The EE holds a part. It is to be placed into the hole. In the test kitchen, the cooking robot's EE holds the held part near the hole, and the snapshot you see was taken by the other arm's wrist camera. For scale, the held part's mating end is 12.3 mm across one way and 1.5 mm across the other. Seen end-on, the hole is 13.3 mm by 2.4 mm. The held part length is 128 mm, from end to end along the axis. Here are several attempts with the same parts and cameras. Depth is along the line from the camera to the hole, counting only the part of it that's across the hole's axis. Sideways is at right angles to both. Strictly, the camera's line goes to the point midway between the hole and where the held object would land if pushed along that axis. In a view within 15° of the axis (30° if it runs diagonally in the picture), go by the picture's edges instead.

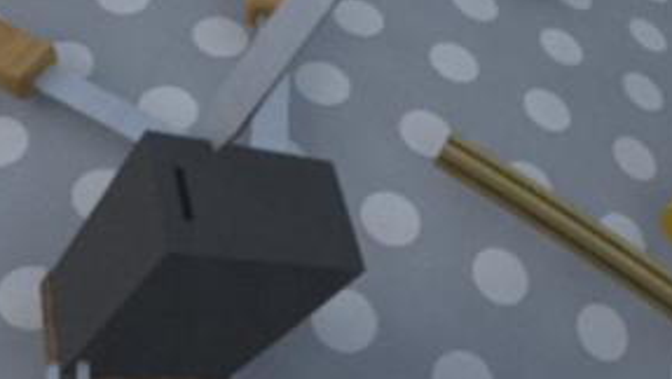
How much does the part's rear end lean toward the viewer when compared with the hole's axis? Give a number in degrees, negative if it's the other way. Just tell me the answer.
-5
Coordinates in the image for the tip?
(211, 137)

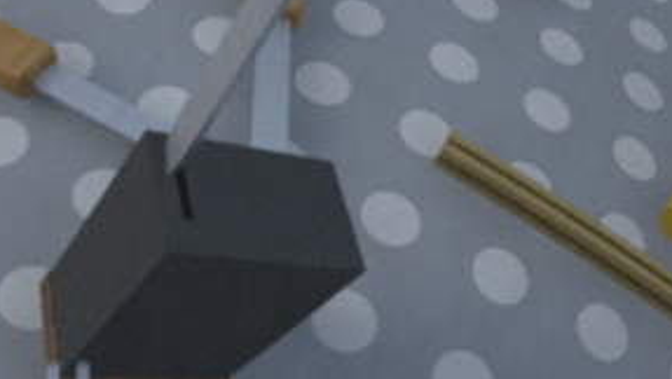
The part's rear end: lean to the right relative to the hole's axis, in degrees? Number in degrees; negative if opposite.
-3
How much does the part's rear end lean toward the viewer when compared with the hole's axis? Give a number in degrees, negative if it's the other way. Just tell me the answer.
+2
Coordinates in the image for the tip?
(168, 159)

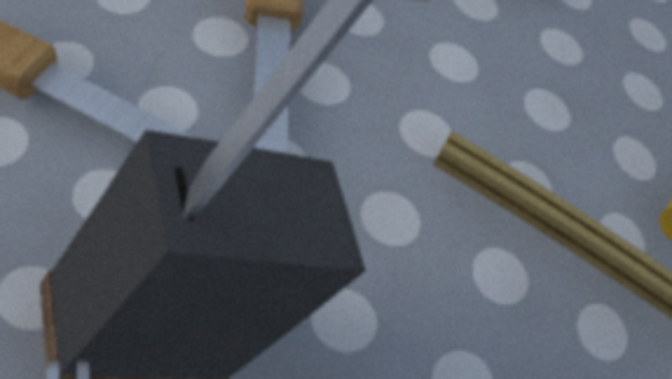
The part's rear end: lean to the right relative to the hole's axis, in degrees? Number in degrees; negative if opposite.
0
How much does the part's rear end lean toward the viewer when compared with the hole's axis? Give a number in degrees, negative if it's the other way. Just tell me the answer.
+2
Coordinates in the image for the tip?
(187, 204)

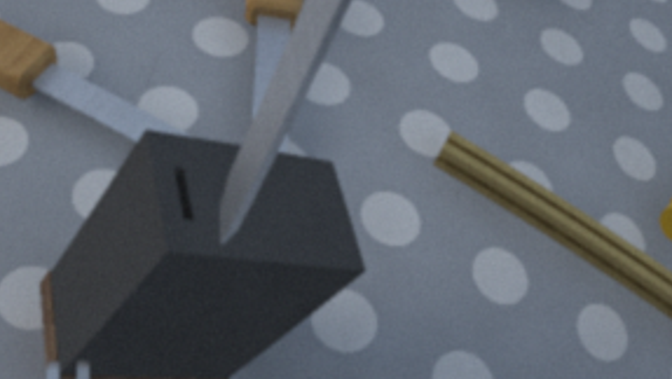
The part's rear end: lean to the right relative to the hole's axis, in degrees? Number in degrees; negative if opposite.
-10
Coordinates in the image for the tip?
(221, 224)

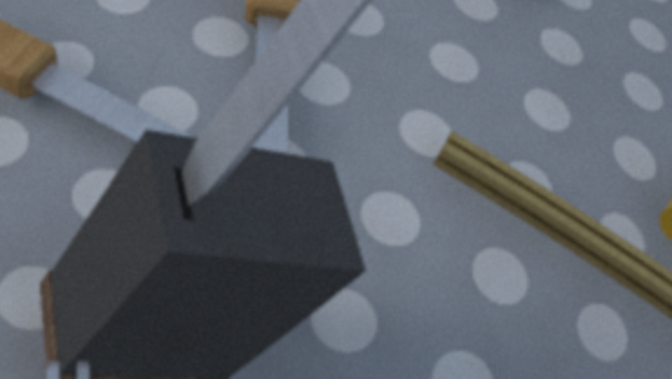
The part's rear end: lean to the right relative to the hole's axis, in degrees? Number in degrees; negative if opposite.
0
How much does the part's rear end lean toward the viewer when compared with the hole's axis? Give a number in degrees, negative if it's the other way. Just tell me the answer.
0
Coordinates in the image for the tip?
(187, 188)
